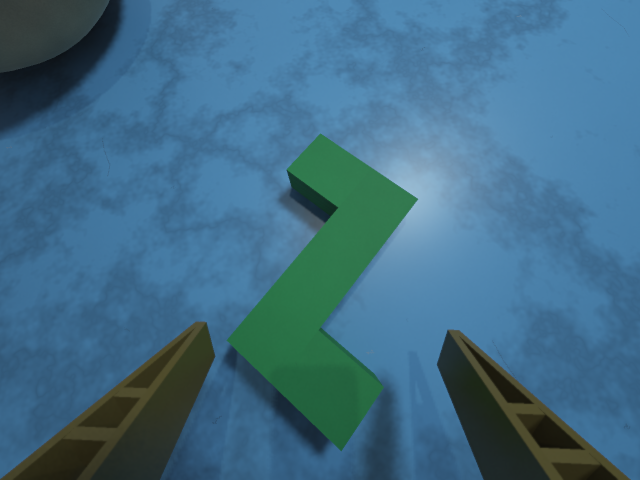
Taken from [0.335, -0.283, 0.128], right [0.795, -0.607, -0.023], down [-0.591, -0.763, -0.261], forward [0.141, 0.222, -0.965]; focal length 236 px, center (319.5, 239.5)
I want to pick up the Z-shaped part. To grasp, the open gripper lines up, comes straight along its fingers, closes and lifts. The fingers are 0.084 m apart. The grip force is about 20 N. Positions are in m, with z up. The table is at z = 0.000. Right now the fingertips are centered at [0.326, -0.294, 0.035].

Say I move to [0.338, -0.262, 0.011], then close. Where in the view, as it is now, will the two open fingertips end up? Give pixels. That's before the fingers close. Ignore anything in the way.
[222, 263] and [390, 267]

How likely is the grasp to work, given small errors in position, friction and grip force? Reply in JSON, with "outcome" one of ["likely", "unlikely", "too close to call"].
{"outcome": "likely"}
